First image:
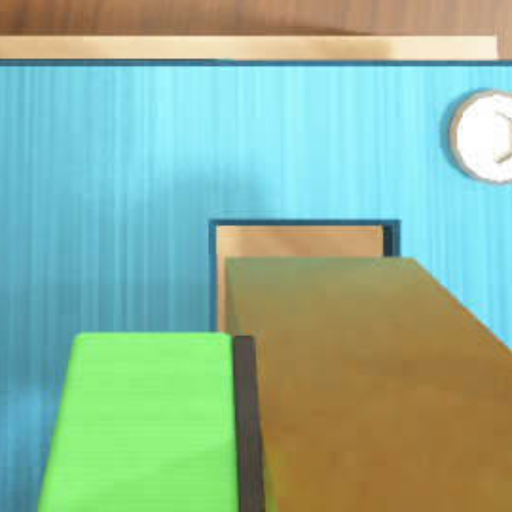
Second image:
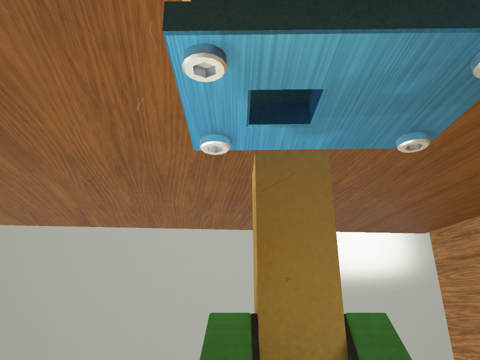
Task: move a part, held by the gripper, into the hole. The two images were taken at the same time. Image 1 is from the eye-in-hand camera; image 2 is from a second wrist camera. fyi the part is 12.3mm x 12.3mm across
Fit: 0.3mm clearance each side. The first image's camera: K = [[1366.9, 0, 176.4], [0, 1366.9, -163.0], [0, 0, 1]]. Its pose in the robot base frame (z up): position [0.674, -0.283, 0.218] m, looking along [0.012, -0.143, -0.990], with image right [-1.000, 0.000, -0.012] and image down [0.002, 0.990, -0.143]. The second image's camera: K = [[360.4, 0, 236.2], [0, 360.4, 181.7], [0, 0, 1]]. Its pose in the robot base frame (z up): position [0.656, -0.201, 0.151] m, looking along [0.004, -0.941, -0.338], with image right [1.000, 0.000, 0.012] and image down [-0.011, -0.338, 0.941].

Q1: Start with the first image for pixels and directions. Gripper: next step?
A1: It's lined up and straight, so guide it straight in.
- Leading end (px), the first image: (320, 355)
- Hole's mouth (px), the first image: (305, 318)
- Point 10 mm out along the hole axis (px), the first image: (318, 349)
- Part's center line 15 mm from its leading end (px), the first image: (348, 420)
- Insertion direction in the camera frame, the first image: [0.01, 0.14, 0.99]
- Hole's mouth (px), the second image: (283, 110)
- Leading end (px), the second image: (286, 164)
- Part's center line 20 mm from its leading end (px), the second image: (292, 276)
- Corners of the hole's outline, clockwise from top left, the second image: (251, 91), (324, 91), (310, 126), (248, 126)
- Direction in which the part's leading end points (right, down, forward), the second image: [0.00, -0.94, 0.34]
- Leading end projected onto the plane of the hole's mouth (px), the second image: (283, 110)
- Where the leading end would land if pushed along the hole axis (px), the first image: (305, 319)
